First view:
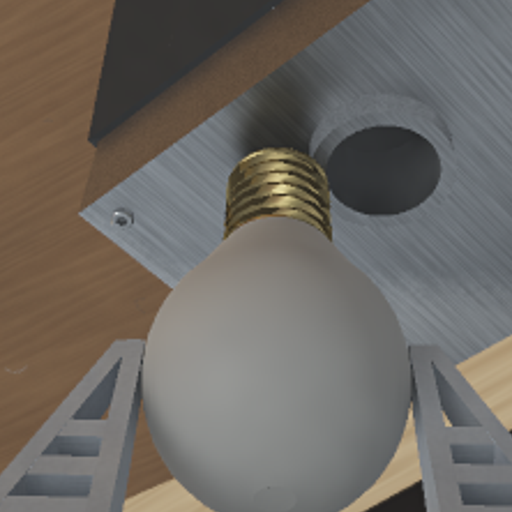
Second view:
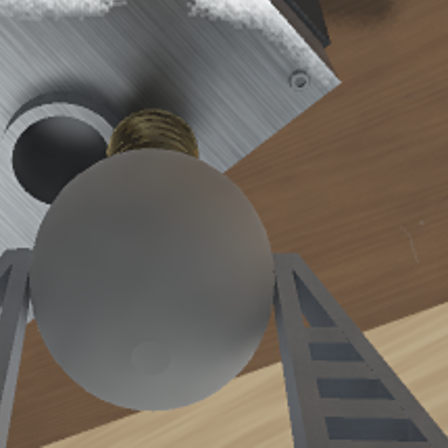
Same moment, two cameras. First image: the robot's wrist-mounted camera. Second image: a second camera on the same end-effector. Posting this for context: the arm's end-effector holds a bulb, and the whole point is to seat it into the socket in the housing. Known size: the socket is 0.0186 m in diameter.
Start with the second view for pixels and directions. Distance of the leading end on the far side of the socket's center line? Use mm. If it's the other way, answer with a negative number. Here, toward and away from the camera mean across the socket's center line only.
-5
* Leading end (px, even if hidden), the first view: [278, 185]
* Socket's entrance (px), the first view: [383, 172]
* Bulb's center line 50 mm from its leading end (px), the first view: [275, 461]
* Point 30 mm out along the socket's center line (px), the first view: [402, 314]
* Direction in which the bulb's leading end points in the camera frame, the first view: [0.02, -0.49, 0.87]
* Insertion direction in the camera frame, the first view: [0.02, -0.49, 0.87]
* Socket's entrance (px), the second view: [61, 161]
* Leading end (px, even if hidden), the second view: [153, 148]
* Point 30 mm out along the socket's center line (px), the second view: [40, 257]
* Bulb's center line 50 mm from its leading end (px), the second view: [151, 331]
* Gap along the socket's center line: 0 mm
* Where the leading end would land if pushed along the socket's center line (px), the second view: [153, 148]
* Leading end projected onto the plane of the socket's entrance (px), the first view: [278, 185]
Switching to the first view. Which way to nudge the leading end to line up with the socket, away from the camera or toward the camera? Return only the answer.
Toward
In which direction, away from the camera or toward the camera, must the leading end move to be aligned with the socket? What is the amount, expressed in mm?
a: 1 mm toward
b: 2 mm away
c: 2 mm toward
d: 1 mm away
c
